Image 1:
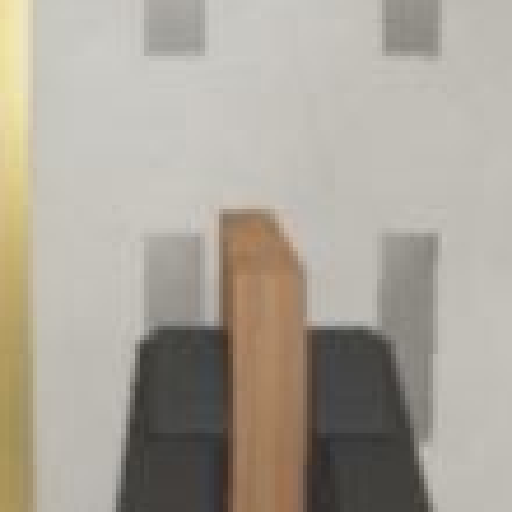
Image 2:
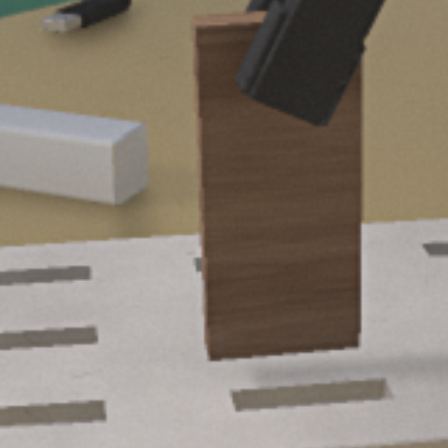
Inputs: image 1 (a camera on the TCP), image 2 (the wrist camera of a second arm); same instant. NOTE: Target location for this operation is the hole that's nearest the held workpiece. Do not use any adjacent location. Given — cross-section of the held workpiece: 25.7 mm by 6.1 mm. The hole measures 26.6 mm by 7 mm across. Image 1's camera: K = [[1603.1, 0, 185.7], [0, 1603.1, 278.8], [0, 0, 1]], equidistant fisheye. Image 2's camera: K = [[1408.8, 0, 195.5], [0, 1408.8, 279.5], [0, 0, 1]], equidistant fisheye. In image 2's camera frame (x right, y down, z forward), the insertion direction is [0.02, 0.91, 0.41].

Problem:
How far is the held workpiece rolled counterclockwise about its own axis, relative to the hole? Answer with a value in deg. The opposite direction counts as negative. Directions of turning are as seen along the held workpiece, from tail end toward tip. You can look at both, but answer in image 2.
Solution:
0
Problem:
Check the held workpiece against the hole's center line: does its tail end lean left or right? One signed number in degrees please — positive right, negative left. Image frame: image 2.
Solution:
-1
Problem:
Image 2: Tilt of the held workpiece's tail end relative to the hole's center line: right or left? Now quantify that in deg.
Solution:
left, 1°
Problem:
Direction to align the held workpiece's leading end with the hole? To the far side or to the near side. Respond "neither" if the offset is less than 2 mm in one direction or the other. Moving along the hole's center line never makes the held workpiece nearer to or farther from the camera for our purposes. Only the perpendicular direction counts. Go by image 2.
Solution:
near side
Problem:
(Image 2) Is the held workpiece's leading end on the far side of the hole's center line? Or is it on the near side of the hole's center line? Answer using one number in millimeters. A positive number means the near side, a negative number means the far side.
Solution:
-7
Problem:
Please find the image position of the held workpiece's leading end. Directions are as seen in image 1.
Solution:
(244, 319)
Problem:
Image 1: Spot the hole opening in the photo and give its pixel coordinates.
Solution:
(174, 342)
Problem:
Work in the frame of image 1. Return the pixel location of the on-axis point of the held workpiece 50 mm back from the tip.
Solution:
(264, 411)
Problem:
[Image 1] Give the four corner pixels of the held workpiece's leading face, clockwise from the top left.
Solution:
(218, 209), (270, 209), (269, 426), (217, 427)
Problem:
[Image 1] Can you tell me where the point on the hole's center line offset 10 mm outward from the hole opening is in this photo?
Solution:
(174, 358)
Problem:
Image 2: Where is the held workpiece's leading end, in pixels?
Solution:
(282, 346)
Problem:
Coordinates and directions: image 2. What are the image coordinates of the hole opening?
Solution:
(312, 394)
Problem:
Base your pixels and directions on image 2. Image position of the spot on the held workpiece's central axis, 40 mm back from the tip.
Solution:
(278, 122)
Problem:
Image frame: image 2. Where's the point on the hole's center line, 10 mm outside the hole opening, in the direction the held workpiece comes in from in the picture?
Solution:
(312, 341)
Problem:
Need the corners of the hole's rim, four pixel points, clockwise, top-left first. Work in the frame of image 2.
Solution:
(229, 390), (385, 378), (394, 398), (235, 411)
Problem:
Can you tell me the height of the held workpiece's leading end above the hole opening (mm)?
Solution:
5 mm
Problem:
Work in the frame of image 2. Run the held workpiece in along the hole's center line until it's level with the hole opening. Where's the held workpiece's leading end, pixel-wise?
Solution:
(282, 373)
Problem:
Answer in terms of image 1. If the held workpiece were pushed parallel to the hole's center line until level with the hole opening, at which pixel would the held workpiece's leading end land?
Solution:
(242, 312)
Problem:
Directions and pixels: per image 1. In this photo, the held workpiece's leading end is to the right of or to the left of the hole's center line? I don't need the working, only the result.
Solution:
right
